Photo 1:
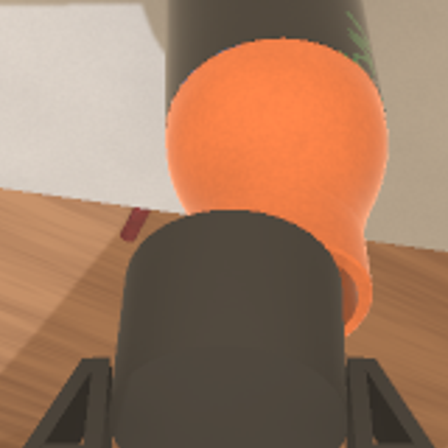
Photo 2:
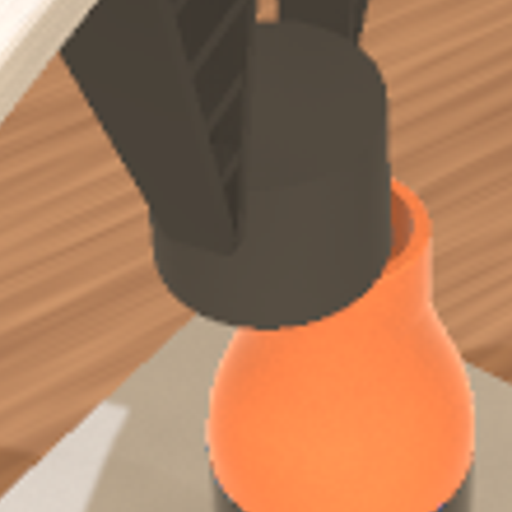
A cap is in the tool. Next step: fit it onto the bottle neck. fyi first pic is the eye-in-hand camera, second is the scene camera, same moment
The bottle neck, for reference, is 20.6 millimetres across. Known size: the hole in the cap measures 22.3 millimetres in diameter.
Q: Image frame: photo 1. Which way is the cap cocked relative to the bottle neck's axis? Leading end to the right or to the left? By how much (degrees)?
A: 4° right

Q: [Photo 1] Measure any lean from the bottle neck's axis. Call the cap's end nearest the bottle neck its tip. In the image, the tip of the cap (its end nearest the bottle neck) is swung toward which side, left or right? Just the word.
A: right

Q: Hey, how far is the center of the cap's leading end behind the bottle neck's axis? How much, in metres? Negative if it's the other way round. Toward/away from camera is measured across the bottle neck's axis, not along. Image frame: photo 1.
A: -0.0051

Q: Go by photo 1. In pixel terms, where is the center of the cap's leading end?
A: (233, 289)

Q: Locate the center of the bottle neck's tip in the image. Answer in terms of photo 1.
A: (290, 302)

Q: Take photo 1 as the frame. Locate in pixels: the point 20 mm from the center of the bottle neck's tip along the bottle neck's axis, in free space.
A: (302, 429)

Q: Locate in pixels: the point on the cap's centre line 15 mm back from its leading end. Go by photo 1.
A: (229, 384)

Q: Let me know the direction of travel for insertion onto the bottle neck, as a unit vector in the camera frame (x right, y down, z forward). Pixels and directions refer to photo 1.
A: [-0.03, -0.76, 0.64]

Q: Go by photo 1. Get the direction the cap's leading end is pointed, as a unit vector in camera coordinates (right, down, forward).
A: [0.03, -0.76, 0.64]

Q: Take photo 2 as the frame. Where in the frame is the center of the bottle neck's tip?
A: (338, 224)

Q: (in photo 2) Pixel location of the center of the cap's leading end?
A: (273, 242)

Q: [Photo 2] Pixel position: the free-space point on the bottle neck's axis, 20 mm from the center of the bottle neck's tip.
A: (335, 84)

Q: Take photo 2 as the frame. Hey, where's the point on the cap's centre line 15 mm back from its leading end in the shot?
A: (265, 142)

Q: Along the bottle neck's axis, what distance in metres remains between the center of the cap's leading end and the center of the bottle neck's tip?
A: 0.0020 m

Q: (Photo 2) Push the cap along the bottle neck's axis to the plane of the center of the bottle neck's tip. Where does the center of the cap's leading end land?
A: (273, 255)

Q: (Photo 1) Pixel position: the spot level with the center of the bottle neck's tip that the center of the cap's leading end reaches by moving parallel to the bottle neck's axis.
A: (232, 277)
